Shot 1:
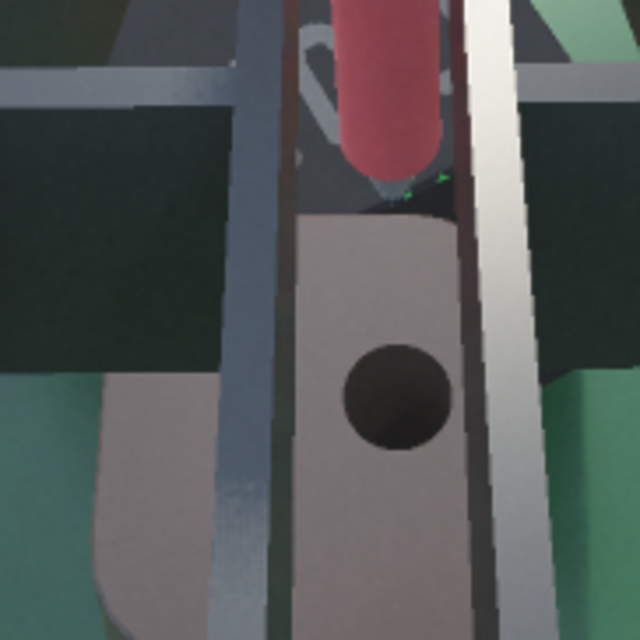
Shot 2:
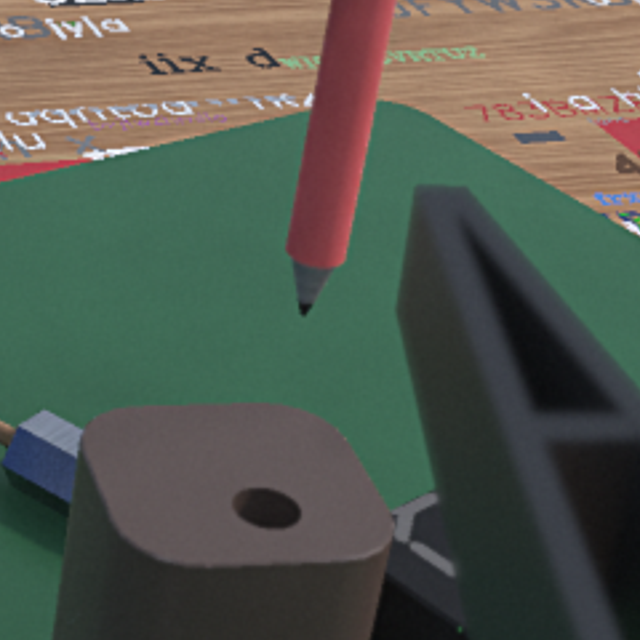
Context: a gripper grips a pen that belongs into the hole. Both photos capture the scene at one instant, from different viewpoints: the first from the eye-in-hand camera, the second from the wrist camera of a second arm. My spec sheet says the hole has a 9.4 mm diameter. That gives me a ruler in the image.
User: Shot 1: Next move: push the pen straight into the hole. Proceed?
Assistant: Yes. It's lined up and straight, so push it straight in.
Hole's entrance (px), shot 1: (397, 396)
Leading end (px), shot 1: (392, 202)
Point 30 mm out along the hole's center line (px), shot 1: (391, 207)
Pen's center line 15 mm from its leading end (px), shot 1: (388, 91)
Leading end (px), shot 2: (303, 315)
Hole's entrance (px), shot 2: (266, 508)
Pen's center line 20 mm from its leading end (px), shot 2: (329, 178)
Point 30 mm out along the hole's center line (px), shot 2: (302, 319)
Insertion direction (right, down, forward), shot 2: [-0.08, 0.89, 0.45]
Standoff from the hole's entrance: 0.0308 m
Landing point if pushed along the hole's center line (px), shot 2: (266, 508)
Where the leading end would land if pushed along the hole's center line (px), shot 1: (399, 397)
